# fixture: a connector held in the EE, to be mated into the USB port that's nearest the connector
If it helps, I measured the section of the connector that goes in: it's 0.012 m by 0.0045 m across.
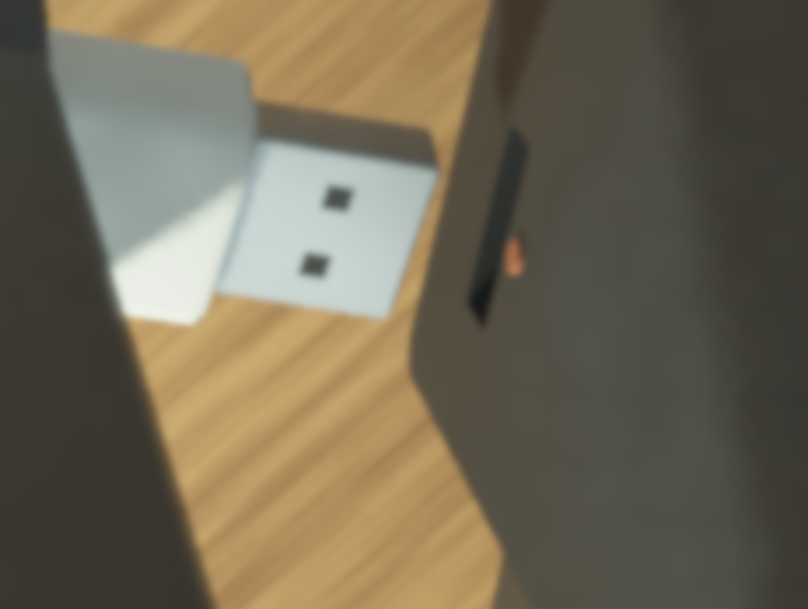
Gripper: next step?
Turn the connector 17 deg counterclockwise, as seen from its tail end. Move the connector 0.8 mm up in the image and 2.4 mm away from the camera. Then guide it straight in.
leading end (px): (410, 224)
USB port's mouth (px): (497, 226)
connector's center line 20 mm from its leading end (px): (98, 172)
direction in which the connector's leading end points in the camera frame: [0.98, 0.17, 0.10]
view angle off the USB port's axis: 73 deg
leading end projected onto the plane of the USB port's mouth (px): (506, 240)
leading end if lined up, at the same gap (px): (402, 210)
